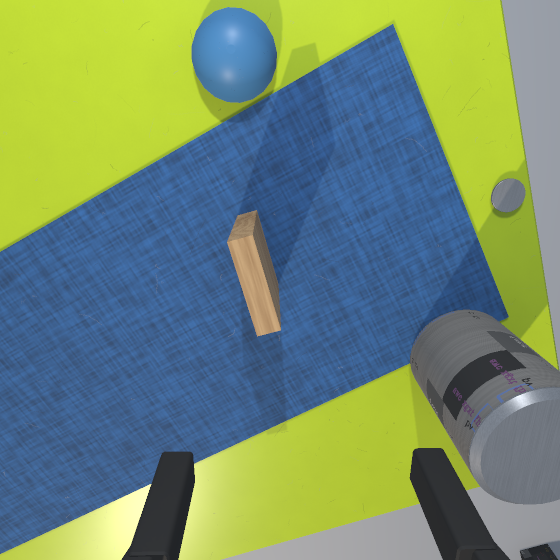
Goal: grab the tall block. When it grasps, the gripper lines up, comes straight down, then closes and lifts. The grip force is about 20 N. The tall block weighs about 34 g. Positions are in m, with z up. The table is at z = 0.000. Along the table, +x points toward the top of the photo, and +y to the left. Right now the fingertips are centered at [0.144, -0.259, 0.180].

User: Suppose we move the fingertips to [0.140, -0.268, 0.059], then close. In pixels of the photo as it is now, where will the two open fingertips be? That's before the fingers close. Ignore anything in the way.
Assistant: [245, 320] and [362, 320]

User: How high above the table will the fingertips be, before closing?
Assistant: 0.059 m

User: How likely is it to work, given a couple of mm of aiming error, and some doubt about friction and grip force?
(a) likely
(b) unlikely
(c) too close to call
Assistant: b
